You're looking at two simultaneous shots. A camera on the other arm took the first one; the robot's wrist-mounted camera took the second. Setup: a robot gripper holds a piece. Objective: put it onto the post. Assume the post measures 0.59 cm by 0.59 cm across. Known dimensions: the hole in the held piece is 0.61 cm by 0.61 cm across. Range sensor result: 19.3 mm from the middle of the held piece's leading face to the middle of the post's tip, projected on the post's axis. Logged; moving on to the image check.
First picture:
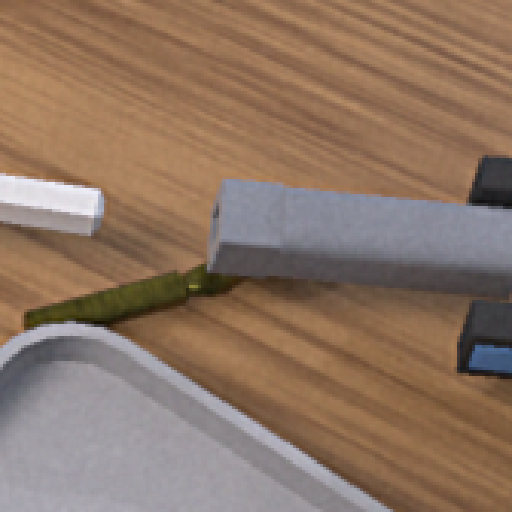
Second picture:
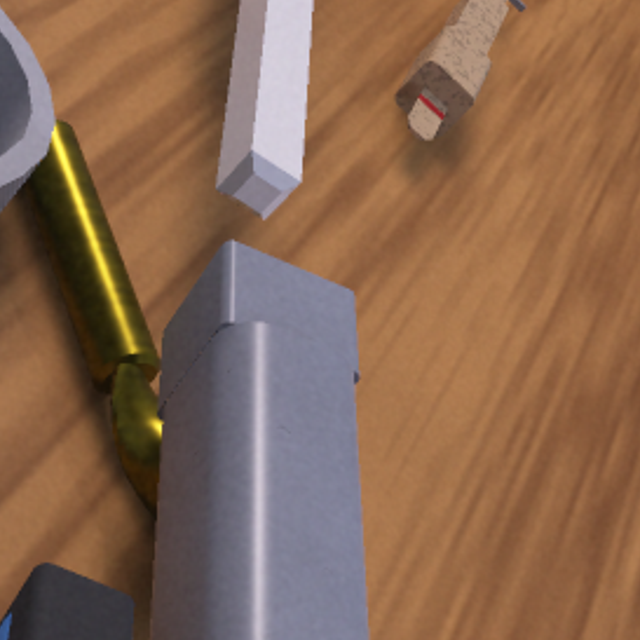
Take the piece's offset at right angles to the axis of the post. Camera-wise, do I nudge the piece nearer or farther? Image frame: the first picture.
farther

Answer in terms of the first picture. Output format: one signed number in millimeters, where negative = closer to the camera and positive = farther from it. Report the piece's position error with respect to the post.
-1.5

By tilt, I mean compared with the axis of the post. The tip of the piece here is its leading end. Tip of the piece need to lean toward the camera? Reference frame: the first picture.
No

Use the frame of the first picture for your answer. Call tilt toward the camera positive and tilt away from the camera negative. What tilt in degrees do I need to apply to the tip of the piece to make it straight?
-2°

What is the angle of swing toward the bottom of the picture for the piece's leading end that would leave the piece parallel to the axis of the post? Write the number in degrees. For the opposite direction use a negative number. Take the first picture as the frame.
-3

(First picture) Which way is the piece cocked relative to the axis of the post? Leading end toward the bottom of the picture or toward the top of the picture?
down

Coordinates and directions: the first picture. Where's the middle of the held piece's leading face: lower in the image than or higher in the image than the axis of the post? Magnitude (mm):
1.1 mm higher

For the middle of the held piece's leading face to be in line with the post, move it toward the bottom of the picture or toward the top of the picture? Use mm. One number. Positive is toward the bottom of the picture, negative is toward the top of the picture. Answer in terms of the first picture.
1.1

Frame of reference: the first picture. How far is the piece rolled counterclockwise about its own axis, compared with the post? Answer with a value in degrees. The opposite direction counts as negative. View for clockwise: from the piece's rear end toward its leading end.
8

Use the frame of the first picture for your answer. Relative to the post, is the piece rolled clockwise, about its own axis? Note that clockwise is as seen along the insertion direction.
no
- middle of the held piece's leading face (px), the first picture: (215, 225)
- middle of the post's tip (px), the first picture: (102, 214)
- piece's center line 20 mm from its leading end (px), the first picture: (332, 237)
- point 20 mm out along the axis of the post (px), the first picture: (217, 232)
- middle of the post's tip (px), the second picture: (257, 193)
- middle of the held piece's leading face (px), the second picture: (257, 312)
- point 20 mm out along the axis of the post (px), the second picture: (243, 330)
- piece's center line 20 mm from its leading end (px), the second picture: (256, 487)
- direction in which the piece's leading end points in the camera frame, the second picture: [0.02, -0.73, 0.68]
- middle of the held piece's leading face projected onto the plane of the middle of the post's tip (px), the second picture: (269, 181)
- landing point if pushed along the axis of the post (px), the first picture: (103, 207)
